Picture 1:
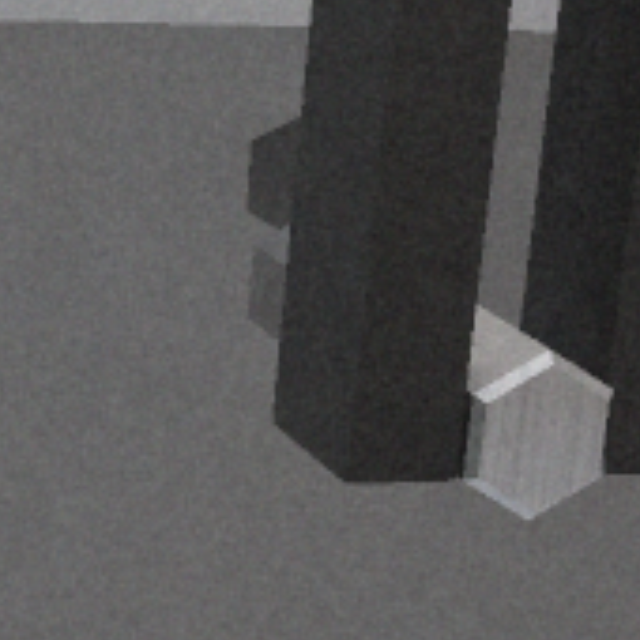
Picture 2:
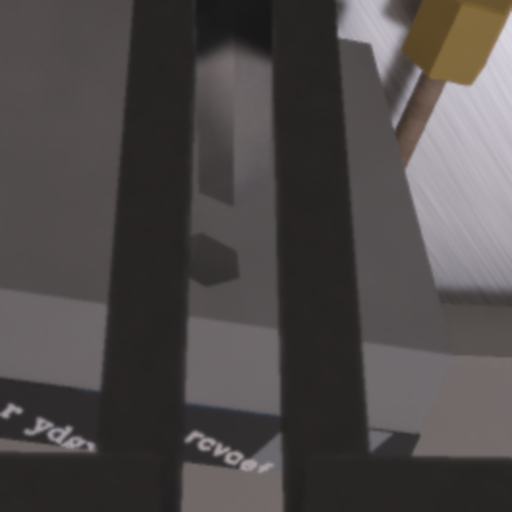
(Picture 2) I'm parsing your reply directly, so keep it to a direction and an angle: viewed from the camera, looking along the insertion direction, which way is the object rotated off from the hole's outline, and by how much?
clockwise 3°
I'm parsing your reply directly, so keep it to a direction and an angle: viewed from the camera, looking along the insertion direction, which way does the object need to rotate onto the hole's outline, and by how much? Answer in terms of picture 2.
counterclockwise 3°
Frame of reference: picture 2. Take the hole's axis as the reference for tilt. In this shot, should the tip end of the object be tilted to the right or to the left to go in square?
It should be tilted to the left.
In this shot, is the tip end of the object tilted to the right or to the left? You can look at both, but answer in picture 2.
It's tilted to the right.
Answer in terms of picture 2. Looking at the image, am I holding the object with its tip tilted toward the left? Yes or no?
No
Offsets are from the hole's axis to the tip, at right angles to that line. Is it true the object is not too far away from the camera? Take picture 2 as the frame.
No
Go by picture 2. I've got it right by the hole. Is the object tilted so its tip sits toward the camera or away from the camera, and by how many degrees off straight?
Tip away from the camera, 11°
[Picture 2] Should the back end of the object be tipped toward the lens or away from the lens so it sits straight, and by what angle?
Away from the lens, 11°
